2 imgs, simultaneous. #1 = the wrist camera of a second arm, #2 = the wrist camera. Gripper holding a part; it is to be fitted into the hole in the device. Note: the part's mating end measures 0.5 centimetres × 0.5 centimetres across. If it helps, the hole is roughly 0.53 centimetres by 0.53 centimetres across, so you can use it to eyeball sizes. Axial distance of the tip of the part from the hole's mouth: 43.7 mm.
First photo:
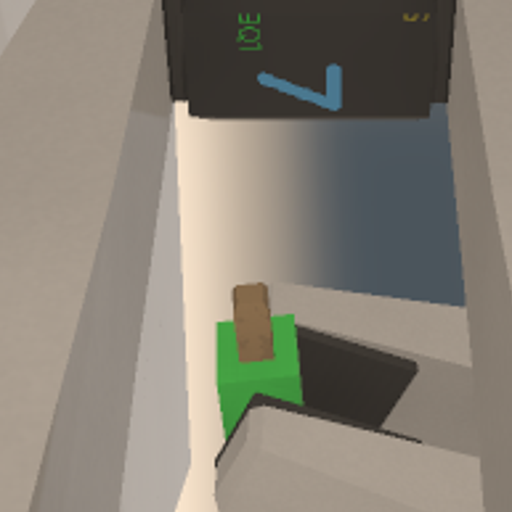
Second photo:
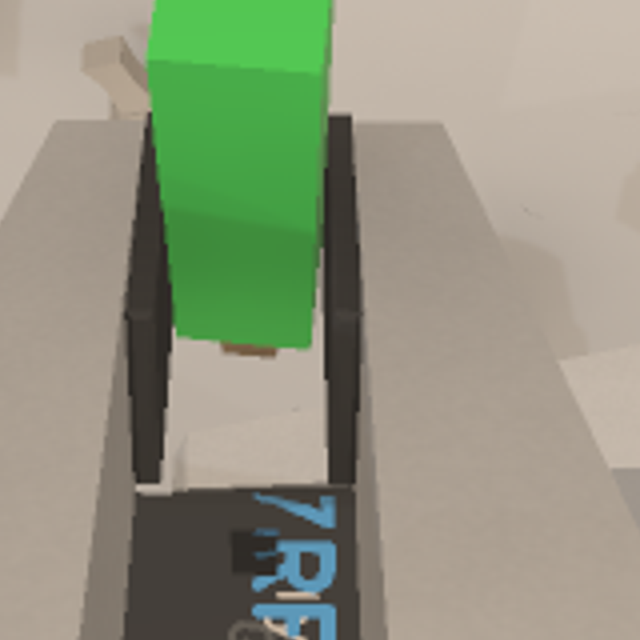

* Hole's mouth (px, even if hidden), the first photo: [266, 42]
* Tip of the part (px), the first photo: [249, 293]
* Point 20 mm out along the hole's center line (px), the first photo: [269, 165]
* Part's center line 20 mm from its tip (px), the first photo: [261, 388]
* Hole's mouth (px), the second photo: [253, 552]
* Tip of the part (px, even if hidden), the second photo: [252, 337]
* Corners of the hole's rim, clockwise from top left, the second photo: [230, 529], [277, 530], [277, 575], [229, 574]
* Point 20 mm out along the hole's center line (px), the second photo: [252, 477]
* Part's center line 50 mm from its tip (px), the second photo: [244, 28]
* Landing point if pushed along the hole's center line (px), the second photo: [254, 524]
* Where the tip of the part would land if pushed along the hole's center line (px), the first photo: [240, 42]
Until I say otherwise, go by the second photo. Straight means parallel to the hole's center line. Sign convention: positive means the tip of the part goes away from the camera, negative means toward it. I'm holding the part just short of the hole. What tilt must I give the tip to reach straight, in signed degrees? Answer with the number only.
-3.6
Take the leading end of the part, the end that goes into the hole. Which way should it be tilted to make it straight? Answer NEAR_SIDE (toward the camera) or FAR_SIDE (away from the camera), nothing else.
NEAR_SIDE
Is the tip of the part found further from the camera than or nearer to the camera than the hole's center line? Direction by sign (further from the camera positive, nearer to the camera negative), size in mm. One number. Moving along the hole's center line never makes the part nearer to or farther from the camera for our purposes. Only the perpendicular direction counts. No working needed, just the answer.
3.4
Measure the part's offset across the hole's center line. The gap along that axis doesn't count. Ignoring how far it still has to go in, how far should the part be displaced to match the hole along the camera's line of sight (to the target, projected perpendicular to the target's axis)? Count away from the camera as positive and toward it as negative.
-3.4 mm
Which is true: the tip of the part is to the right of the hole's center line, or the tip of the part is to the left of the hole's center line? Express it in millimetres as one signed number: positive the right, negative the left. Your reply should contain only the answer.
0.2
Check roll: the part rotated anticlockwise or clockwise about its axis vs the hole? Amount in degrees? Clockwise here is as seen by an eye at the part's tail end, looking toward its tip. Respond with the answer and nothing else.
Clockwise, 5.0 degrees
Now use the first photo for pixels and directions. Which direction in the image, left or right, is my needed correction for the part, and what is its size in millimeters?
Right, 3.4 mm
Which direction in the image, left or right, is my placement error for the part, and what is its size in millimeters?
Left, 3.4 mm
